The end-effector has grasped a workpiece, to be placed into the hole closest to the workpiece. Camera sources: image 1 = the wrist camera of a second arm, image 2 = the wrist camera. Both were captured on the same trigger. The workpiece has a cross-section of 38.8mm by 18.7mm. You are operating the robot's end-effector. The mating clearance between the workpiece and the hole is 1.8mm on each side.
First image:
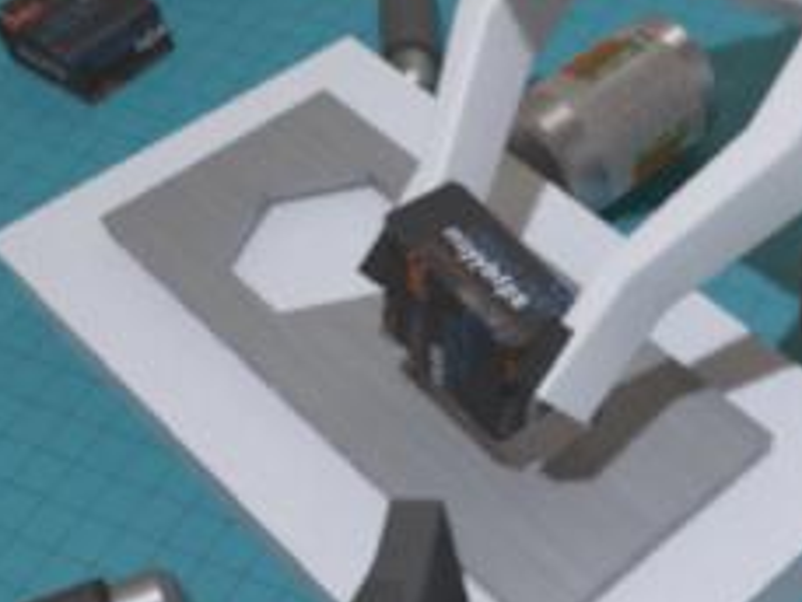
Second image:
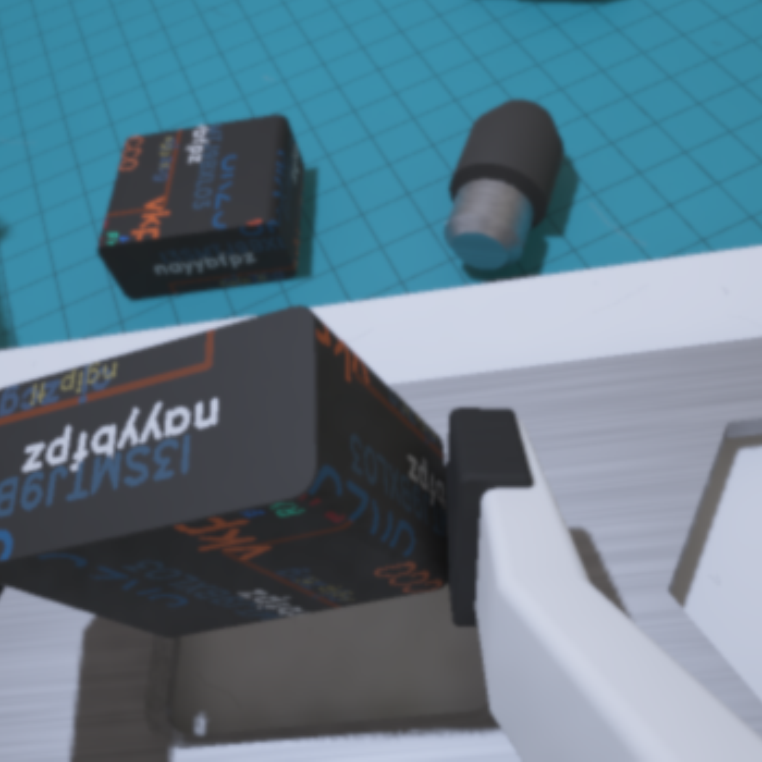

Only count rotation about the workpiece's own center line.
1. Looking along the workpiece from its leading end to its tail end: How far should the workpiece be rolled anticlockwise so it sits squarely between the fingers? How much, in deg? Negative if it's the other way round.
4
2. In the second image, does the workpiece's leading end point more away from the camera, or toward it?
away
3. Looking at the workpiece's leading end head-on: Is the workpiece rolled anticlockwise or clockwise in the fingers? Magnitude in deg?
clockwise, 4°
